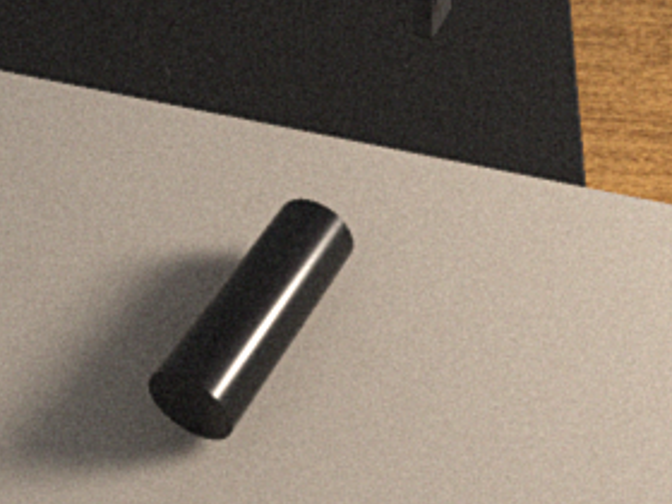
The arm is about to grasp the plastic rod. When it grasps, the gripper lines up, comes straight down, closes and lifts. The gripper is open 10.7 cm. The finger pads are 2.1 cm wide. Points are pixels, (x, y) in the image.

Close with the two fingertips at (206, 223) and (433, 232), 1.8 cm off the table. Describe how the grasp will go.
It slips out as the fingers close.
